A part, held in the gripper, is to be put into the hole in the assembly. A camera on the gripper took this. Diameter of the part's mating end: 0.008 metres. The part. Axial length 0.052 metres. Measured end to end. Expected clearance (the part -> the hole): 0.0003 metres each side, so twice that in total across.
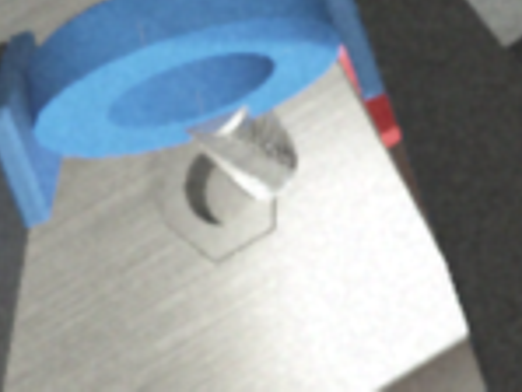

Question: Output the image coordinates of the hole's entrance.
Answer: x=217, y=186
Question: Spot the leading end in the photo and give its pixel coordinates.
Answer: x=263, y=161
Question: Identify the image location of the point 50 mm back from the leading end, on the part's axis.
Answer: x=153, y=22
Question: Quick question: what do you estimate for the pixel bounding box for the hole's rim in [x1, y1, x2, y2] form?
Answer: [184, 147, 251, 225]
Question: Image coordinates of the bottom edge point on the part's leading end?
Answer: x=264, y=200
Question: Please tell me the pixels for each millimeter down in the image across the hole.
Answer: 9.1
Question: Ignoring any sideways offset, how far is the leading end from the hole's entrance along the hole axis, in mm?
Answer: Hard to tell when looking along the axis: about 13 to 31 mm. A look from the side would help.
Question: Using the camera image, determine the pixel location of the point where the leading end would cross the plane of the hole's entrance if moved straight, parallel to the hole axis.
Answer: x=277, y=171
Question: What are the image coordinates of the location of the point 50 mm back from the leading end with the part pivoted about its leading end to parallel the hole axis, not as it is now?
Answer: x=206, y=119
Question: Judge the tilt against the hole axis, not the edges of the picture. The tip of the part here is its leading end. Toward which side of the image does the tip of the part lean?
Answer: Right
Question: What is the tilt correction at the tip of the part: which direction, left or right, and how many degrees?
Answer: Left, 4.8°
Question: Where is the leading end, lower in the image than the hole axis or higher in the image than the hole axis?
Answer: higher
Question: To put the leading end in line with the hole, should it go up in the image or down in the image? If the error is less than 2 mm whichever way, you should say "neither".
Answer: neither
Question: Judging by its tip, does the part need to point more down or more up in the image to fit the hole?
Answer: up
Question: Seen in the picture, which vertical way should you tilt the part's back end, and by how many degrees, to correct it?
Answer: Down, 7.9°
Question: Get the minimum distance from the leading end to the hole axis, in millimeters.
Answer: 7.8 mm
